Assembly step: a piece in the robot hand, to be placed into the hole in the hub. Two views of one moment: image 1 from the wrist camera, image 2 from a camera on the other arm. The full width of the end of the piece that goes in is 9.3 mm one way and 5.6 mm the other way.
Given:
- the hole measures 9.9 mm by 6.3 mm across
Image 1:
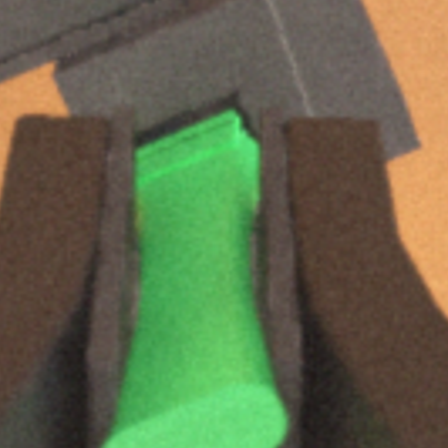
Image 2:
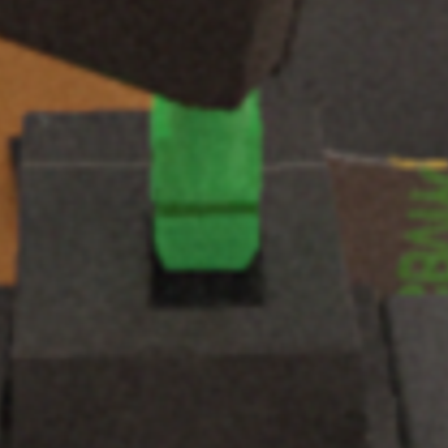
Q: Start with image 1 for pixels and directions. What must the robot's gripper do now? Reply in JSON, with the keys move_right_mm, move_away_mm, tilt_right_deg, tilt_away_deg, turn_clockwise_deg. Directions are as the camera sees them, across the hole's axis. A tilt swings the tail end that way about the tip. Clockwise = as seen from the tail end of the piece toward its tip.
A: {"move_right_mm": 0.0, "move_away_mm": 0.1, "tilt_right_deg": 0, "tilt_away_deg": -1, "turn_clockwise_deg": 0}
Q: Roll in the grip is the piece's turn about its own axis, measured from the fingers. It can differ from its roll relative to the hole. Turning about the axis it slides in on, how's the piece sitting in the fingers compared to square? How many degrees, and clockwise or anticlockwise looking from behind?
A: 24 degrees anticlockwise
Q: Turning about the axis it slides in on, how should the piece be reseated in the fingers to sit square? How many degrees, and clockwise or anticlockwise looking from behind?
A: 24 degrees clockwise
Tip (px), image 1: (196, 151)
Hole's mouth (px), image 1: (197, 146)
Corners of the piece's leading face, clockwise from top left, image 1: (148, 145), (225, 113), (245, 157), (168, 189)
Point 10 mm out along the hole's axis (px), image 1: (196, 186)
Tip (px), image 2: (202, 233)
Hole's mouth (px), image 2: (203, 257)
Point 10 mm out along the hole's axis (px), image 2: (205, 107)
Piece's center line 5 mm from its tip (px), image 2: (204, 159)
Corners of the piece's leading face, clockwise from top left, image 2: (162, 200), (237, 199), (244, 267), (166, 268)
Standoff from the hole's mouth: 2 mm
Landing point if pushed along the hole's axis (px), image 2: (202, 257)
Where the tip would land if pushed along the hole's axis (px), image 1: (197, 145)
